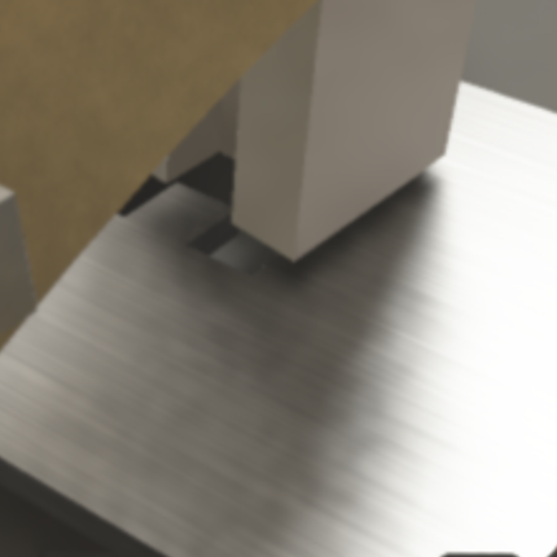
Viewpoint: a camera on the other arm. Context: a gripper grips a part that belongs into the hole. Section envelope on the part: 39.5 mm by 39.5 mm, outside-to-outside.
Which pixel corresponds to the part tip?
x=279, y=157
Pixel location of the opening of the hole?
x=234, y=171
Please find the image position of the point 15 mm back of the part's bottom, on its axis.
x=286, y=77
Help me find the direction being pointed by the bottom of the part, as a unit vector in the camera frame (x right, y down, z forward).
[-0.08, 0.64, 0.76]
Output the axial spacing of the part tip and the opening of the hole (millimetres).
4.1
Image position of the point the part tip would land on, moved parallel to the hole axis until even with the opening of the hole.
x=280, y=179
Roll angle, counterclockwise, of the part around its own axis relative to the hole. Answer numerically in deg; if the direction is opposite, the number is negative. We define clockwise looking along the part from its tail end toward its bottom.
-2
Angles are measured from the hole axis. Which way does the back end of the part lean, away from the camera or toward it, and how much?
Toward the camera, 4 degrees.
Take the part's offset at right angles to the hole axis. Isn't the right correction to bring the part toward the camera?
No
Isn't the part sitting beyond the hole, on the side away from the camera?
No
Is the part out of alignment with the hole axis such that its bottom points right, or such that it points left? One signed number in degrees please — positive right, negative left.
-6
